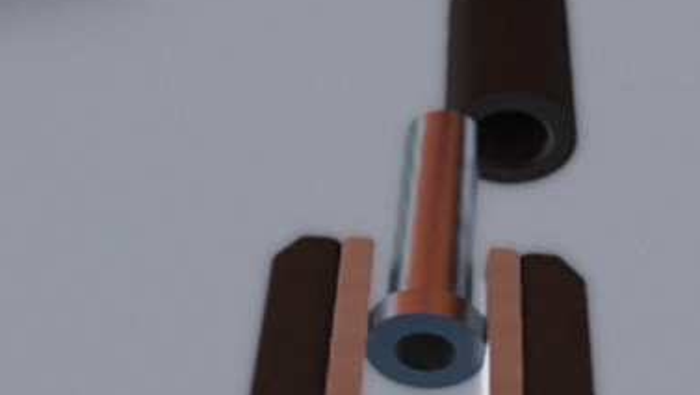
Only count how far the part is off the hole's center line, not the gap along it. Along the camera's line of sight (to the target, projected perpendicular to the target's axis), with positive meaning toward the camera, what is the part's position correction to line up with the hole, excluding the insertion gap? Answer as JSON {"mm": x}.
{"mm": -4.7}

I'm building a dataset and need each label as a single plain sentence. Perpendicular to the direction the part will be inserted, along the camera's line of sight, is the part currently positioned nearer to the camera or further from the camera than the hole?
It is positioned nearer to the camera.

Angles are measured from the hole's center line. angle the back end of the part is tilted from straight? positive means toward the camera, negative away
+3°

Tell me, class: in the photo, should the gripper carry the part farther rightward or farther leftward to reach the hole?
It should carry it farther rightward.

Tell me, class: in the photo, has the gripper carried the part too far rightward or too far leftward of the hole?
It has carried it too far leftward.

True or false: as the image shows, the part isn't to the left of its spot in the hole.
False

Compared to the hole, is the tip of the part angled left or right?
Right.

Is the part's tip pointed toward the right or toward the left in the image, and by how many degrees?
Toward the right, 2°
